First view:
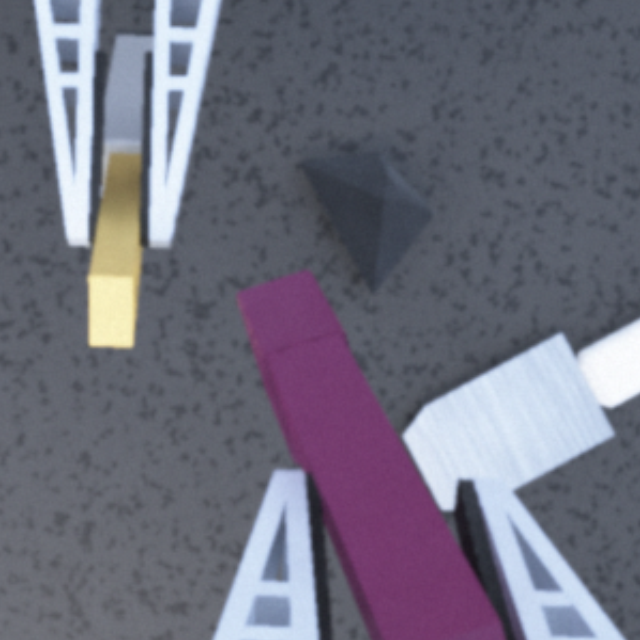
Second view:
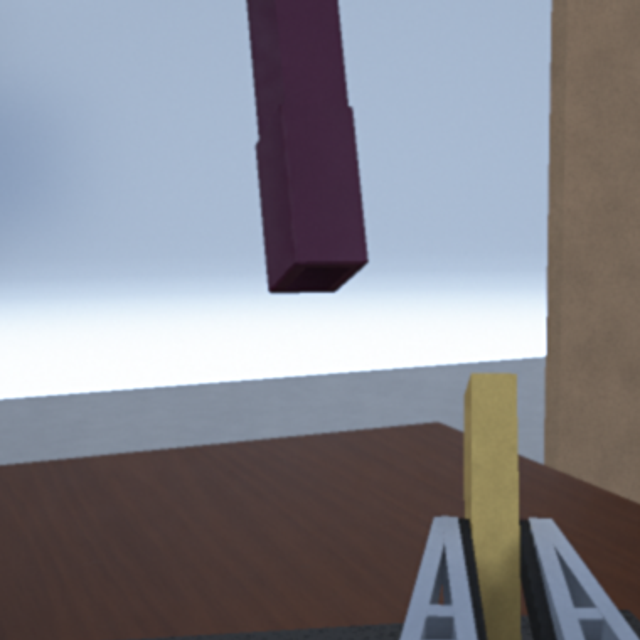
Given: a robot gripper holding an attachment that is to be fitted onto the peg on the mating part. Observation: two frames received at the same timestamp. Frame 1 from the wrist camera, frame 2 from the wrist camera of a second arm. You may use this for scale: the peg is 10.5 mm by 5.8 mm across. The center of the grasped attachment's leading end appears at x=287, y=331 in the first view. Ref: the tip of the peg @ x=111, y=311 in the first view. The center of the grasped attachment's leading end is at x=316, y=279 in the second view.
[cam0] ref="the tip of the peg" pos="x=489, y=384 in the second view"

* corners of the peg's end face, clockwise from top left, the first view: x=89, y=276, x=133, y=277, x=132, y=346, x=90, y=345
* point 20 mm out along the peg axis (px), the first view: x=101, y=386
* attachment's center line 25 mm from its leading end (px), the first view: x=326, y=413
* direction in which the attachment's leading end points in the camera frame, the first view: [-0.14, -0.38, 0.91]
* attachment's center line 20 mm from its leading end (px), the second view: x=303, y=133
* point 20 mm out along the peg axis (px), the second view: x=488, y=243
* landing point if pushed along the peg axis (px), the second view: x=314, y=371
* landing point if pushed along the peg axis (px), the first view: x=283, y=287
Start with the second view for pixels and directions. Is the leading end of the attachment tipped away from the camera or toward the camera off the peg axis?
away
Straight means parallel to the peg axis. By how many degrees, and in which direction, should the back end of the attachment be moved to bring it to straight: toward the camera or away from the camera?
7°, away from the camera
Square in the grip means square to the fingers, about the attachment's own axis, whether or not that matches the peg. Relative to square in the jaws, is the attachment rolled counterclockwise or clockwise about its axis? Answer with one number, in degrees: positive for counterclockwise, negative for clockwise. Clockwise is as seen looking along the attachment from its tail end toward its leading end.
19
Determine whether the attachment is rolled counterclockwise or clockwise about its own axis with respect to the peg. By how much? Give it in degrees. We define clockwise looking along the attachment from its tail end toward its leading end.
18 degrees counterclockwise
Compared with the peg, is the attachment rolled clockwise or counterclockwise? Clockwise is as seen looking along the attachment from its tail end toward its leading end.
counterclockwise
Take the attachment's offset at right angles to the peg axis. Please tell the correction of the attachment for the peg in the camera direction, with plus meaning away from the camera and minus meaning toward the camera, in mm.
+5.1 mm
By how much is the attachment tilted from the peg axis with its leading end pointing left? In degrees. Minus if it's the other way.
-6
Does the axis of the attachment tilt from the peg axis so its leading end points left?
no
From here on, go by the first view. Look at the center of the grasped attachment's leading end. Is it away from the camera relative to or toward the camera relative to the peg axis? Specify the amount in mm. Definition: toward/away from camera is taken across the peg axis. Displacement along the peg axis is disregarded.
4.1 mm toward
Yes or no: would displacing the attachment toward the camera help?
No
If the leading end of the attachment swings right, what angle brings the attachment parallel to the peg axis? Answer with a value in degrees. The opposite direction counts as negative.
7
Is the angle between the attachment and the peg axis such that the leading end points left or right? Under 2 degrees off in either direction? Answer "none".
left
